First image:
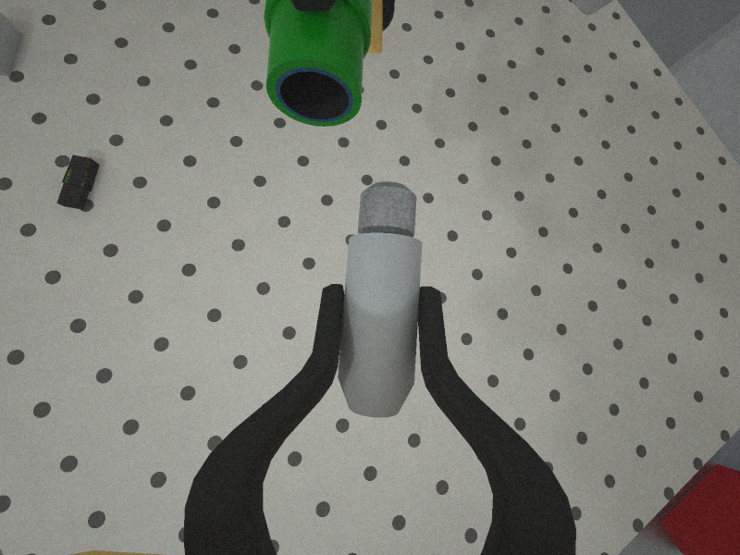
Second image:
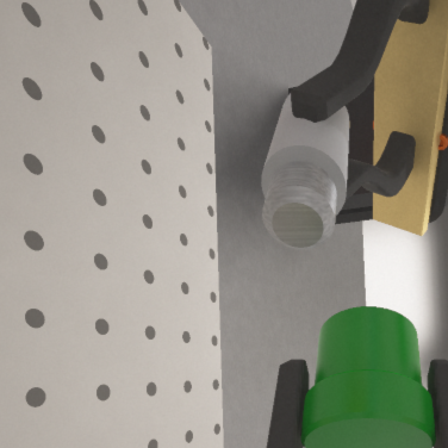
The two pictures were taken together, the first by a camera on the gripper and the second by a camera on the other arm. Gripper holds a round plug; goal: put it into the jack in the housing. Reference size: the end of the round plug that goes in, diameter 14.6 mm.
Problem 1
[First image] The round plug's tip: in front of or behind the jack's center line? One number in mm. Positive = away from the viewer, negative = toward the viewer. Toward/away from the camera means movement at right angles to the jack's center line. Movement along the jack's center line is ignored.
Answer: +12.1
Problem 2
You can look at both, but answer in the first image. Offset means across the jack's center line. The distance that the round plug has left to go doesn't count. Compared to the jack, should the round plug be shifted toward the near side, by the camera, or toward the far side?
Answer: Toward the near side, 12.1 mm.
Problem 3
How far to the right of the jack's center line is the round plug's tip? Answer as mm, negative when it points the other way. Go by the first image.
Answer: +18.7
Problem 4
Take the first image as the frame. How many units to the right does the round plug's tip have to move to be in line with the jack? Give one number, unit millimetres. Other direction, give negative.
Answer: -18.7
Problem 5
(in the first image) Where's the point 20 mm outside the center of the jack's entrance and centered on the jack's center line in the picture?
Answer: (309, 183)
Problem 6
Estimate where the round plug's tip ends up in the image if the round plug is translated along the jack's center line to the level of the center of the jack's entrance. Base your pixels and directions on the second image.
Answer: (288, 279)
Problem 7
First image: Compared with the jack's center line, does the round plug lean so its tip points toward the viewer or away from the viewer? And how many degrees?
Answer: 1° toward
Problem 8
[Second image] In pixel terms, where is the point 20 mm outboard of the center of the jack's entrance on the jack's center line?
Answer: (368, 274)
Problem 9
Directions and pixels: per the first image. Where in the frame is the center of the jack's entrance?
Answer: (315, 98)
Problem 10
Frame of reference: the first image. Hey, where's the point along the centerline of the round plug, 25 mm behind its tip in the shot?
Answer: (382, 284)
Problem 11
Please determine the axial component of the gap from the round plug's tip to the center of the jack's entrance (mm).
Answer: 15.1
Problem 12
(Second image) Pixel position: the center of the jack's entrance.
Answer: (368, 339)
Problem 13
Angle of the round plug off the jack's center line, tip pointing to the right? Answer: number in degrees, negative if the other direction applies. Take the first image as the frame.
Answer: +2
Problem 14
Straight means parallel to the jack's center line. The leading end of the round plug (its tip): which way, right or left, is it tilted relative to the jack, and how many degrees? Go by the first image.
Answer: Right, 2°
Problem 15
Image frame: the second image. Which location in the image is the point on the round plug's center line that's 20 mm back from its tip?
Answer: (306, 175)
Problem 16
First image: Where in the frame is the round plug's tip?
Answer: (388, 189)
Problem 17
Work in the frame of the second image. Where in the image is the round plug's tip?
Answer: (297, 226)
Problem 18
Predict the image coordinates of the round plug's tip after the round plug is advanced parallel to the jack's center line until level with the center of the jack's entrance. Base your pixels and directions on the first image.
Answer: (390, 135)
